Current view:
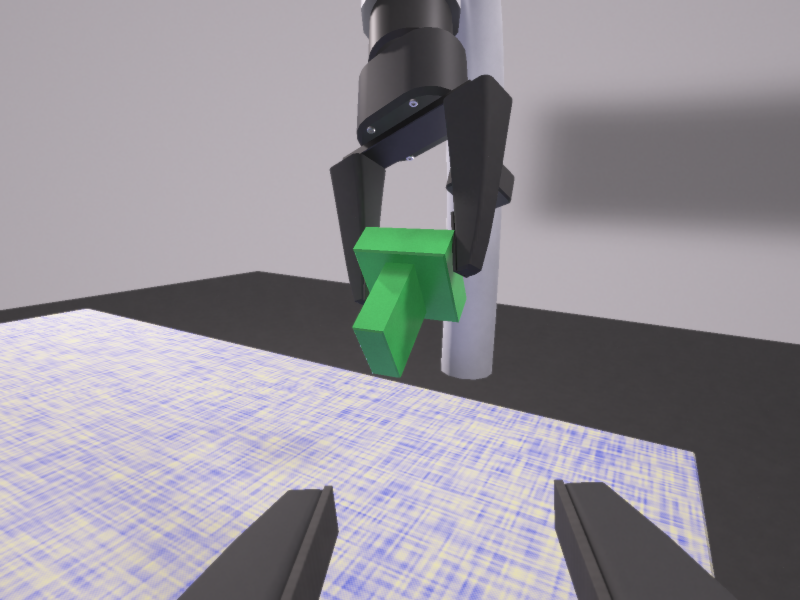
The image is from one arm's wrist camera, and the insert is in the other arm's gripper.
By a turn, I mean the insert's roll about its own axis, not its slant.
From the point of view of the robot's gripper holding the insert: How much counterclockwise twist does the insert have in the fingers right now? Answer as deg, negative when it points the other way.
25
